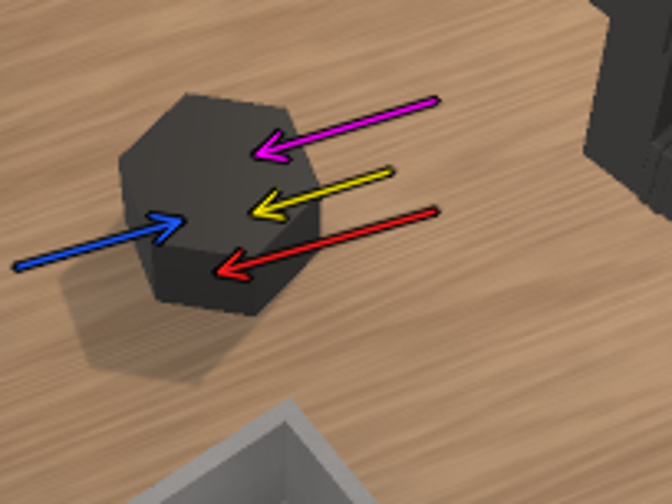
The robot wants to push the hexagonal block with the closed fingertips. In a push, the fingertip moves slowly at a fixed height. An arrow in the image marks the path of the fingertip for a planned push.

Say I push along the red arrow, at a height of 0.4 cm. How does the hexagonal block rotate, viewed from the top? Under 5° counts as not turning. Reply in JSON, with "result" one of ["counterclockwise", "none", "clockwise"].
{"result": "clockwise"}
